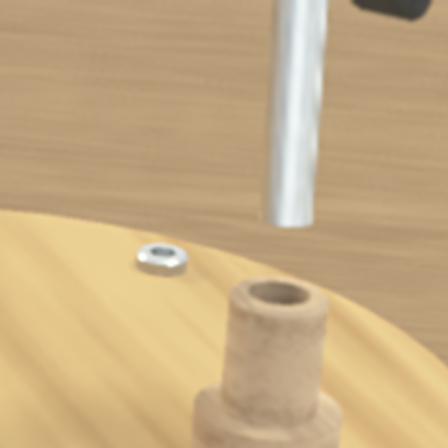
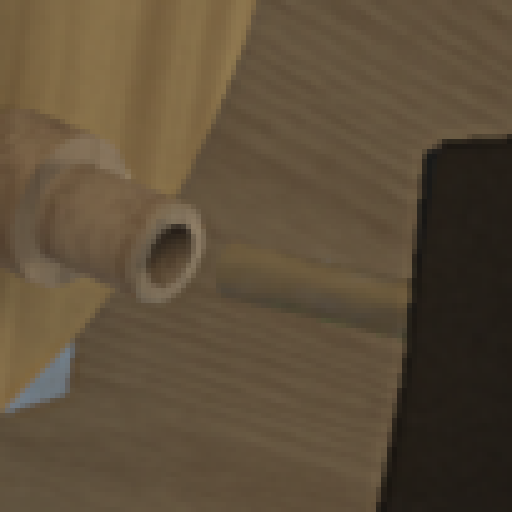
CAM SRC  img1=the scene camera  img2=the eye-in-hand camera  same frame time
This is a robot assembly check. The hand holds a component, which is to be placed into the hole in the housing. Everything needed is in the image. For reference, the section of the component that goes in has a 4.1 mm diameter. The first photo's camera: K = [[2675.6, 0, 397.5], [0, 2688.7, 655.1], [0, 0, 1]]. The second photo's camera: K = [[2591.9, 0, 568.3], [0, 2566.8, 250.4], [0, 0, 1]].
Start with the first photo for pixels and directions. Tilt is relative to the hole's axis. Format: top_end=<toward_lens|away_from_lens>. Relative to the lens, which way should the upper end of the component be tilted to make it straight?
top_end=toward_lens
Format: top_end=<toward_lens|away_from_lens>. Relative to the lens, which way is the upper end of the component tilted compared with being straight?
top_end=away_from_lens
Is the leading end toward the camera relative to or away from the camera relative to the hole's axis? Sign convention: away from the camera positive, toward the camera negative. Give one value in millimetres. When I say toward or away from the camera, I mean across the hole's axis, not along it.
0.8
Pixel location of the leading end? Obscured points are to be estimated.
(285, 220)
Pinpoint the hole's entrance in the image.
(279, 293)
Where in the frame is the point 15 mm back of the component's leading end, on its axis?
(299, 19)
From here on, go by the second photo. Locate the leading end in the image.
(233, 270)
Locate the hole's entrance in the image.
(170, 255)
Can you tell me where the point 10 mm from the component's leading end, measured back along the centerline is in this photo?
(350, 297)
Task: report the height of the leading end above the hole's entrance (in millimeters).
5.6 mm
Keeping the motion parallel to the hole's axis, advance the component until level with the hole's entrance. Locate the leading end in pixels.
(174, 244)
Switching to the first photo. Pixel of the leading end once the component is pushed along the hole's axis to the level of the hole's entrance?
(279, 289)
